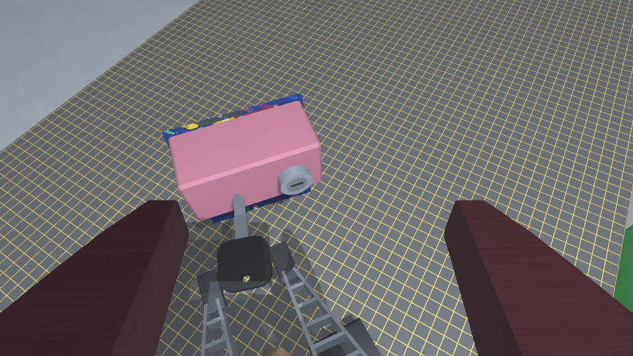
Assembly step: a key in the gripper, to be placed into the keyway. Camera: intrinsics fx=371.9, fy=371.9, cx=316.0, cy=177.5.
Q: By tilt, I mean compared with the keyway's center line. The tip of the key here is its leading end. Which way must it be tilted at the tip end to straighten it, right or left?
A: left
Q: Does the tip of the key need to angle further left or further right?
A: Further left
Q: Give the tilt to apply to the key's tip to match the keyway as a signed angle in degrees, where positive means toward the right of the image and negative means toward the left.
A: -9°
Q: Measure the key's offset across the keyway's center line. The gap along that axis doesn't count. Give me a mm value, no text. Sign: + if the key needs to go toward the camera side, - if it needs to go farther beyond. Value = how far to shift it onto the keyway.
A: -13
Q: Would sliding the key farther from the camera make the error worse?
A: No
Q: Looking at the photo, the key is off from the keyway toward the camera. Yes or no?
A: Yes
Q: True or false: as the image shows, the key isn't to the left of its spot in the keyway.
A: False
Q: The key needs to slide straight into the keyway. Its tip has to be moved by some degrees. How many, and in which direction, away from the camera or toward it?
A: 3 degrees, away from the camera.
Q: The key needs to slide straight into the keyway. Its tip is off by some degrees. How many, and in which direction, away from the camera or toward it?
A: 3 degrees, toward the camera.
